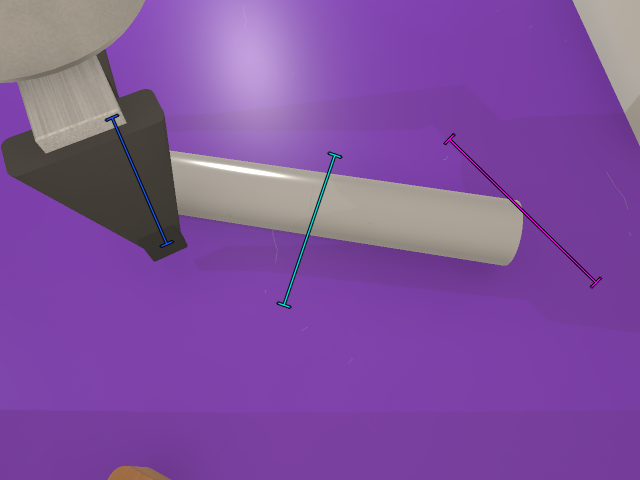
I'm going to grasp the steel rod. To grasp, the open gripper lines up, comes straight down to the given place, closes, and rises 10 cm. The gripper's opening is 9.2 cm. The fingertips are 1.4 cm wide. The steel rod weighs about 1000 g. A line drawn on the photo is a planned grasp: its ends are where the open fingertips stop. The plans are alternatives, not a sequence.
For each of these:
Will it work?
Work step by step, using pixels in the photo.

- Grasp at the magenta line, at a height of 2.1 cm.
Open fingertips: (449, 139) and (596, 282)
Way in: clear.
The fingers overlap it by 0.8 cm from their tips.
They meet a corner or a slope.
That's too steep for friction to hold.
Answer: No

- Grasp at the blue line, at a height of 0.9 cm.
Open fingertips: (112, 117) and (166, 243)
Way in: clear.
The fingers overlap it by 2.1 cm from their tips.
They meet a corner or a slope.
That's too steep for friction to hold.
Answer: No
